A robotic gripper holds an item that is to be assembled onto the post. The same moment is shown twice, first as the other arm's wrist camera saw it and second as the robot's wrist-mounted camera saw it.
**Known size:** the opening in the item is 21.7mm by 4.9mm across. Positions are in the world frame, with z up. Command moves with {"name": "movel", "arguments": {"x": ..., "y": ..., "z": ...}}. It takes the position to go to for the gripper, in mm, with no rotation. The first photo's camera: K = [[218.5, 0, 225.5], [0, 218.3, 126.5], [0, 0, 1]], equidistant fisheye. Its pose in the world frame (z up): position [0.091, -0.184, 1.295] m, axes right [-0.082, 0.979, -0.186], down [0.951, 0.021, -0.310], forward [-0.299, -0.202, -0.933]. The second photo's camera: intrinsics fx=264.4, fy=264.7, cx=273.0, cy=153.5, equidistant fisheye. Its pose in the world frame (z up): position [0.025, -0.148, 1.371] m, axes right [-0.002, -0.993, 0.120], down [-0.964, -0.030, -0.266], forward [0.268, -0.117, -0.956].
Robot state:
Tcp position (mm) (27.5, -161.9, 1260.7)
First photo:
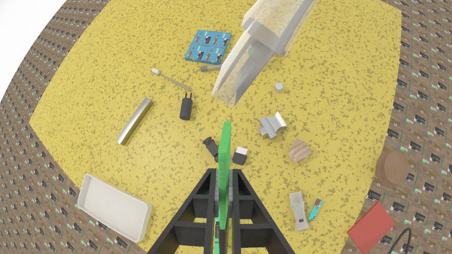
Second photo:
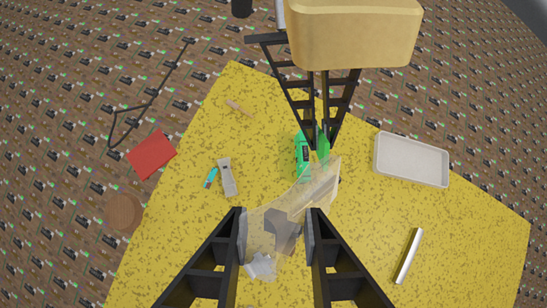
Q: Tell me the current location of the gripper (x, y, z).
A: (27.5, -161.9, 1260.7)
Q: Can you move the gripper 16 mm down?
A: {"name": "movel", "arguments": {"x": 27.5, "y": -161.9, "z": 1244.7}}
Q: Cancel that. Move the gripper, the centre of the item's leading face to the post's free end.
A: {"name": "movel", "arguments": {"x": 42.4, "y": -164.3, "z": 1244.8}}
